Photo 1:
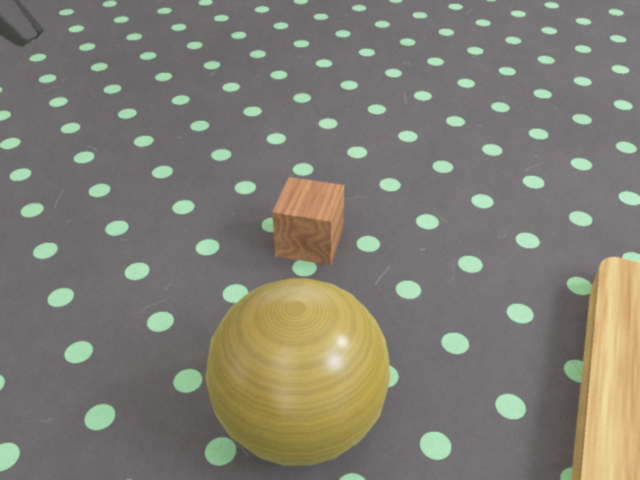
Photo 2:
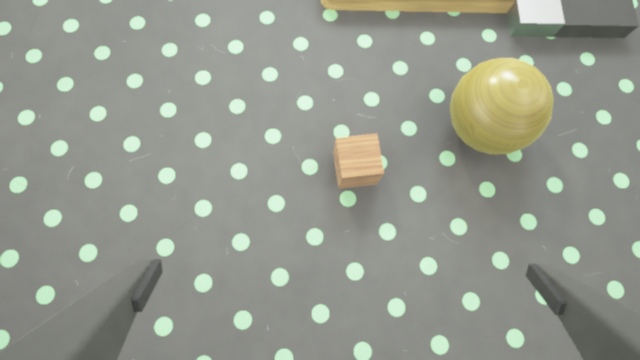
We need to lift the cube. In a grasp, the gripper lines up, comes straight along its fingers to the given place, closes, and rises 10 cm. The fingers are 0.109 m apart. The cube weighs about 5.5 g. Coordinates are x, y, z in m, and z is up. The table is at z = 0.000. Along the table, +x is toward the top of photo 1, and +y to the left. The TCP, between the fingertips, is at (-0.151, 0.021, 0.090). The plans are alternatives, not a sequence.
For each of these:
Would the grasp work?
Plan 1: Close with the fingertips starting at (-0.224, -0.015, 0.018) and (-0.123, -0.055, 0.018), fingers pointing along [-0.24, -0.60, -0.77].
Yes.
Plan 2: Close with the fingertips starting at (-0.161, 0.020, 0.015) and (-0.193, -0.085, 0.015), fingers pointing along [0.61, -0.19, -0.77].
Yes.
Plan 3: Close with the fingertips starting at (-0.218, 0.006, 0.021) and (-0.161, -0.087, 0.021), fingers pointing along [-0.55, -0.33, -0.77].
No.
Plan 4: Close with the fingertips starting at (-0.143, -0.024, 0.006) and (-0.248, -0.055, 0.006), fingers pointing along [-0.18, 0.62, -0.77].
No.
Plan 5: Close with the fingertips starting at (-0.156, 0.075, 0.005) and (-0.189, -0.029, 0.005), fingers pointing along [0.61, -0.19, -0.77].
No.
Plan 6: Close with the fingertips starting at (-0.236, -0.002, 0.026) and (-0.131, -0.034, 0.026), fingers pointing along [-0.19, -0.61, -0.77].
No.
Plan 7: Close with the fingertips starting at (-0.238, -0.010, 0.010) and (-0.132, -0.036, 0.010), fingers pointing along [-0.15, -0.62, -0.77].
Yes.
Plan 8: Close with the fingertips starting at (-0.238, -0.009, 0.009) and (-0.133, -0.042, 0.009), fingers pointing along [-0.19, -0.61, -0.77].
Yes.
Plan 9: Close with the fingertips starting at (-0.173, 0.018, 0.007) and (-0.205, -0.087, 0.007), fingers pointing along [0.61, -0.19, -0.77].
Yes.
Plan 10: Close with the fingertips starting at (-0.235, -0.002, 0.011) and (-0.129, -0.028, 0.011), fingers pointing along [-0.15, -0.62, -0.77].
No.
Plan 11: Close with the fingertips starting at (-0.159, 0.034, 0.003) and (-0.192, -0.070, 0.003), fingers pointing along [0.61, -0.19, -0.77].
Yes.
